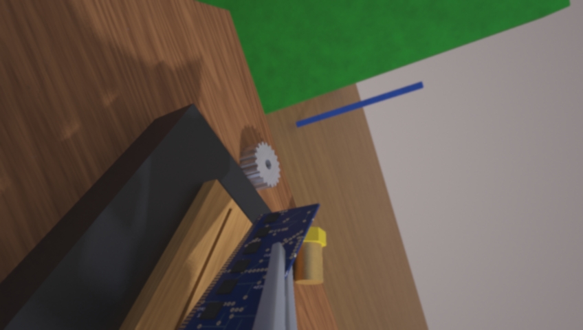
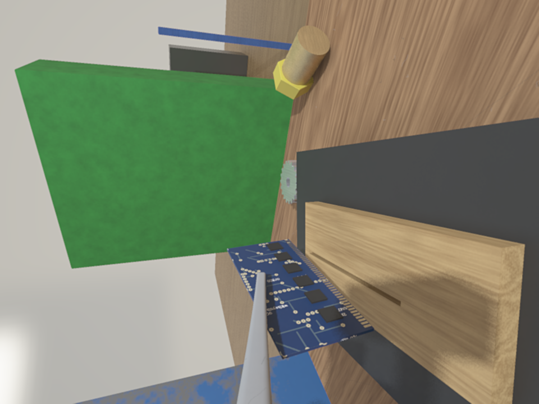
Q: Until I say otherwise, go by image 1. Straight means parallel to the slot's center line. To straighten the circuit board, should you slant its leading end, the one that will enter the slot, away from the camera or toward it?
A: toward
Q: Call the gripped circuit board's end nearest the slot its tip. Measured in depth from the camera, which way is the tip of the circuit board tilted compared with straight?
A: Away from the camera
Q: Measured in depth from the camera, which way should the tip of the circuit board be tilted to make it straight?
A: Toward the camera
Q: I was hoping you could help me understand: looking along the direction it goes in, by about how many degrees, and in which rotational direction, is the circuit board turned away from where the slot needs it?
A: 14° clockwise
